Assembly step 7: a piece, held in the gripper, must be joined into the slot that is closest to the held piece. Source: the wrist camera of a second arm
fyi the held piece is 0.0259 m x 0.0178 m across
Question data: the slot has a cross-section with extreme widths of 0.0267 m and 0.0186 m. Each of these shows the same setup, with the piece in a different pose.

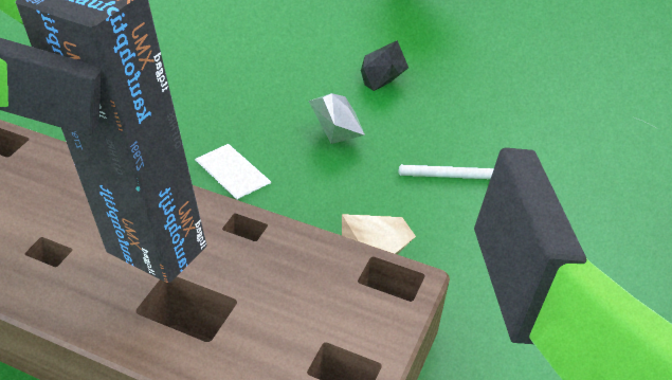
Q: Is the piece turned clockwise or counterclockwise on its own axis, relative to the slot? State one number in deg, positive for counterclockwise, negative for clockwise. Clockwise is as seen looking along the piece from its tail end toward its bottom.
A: -10

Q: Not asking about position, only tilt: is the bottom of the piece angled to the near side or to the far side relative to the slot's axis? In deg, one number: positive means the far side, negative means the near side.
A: -2

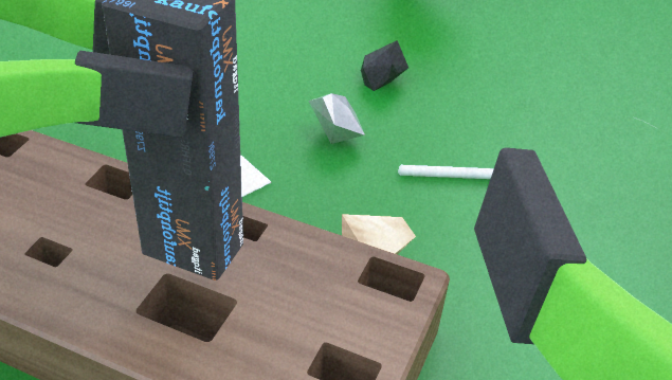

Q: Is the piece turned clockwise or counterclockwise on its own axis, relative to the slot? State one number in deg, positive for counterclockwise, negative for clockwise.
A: 1

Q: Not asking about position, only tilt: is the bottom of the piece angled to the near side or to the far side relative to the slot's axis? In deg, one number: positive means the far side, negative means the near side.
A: 0

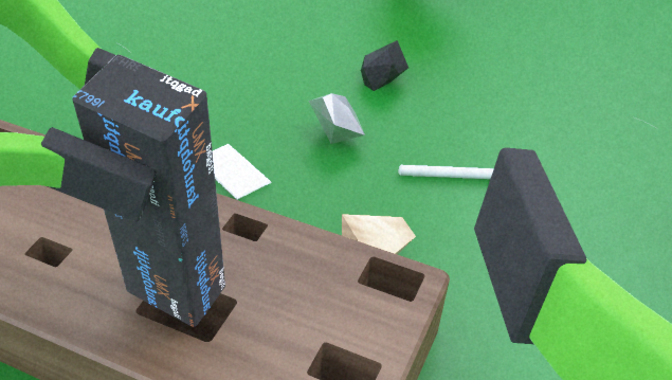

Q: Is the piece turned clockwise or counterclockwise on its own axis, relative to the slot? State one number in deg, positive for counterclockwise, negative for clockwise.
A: -4

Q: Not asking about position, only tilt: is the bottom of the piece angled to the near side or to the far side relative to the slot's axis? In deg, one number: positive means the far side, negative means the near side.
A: 9

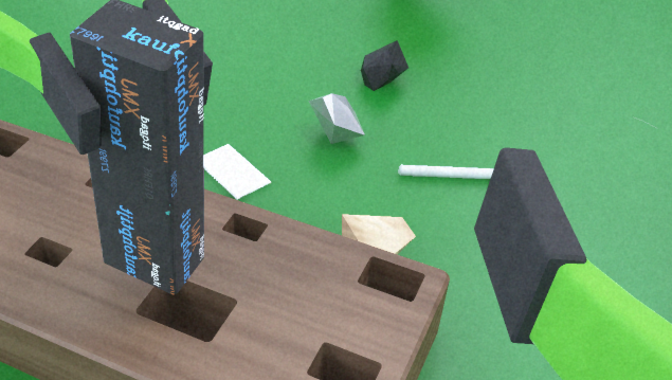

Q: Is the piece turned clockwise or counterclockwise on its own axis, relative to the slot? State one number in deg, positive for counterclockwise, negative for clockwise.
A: -1

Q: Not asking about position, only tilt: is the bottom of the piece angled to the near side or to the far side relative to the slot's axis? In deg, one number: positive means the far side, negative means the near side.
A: 4

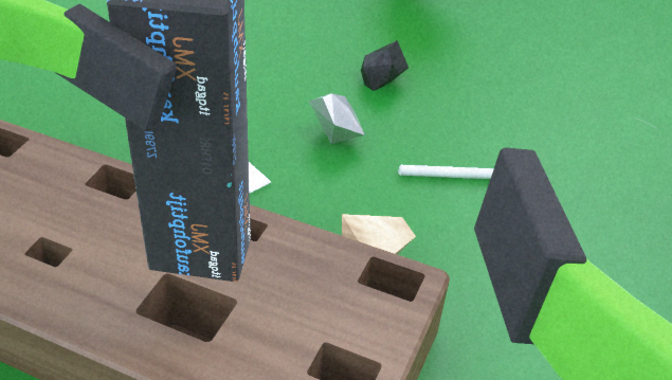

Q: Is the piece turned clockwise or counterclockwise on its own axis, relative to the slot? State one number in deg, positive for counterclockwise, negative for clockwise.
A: 16

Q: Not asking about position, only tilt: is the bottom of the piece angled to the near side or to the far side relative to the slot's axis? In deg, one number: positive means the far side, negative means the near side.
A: 0

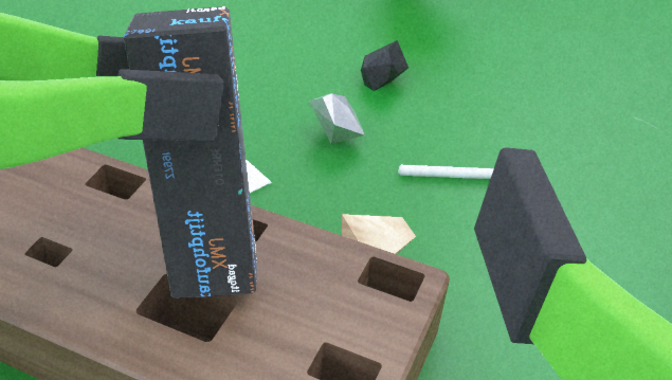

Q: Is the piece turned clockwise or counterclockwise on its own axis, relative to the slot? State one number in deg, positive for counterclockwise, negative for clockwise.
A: 26

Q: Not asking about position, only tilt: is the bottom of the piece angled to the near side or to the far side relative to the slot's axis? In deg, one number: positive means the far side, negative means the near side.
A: -12

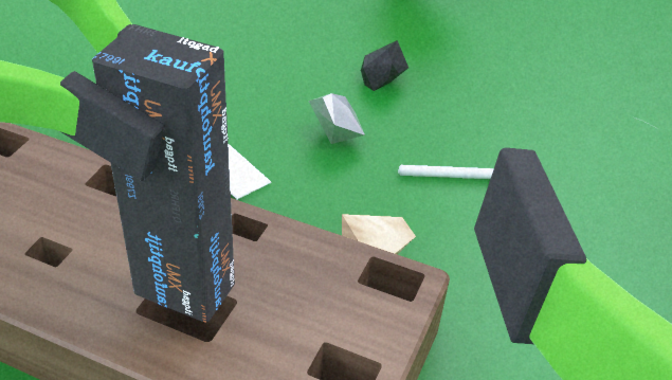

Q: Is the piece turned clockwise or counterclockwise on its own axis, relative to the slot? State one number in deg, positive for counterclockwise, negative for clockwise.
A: 0

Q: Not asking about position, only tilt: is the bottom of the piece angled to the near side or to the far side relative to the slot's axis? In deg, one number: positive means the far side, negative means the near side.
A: 0

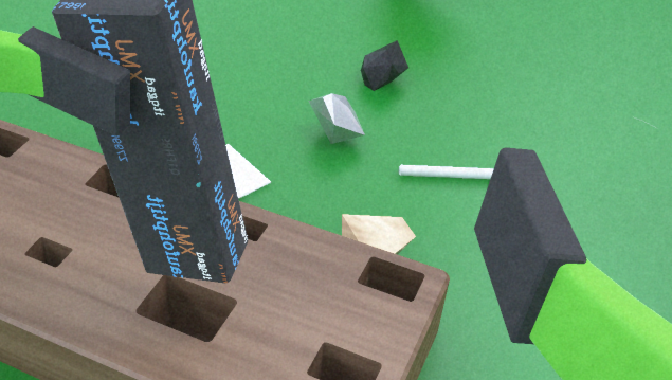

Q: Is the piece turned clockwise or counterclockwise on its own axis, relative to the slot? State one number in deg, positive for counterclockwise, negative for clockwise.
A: 9

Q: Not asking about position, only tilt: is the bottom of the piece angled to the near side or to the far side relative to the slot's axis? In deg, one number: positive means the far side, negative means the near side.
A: -3
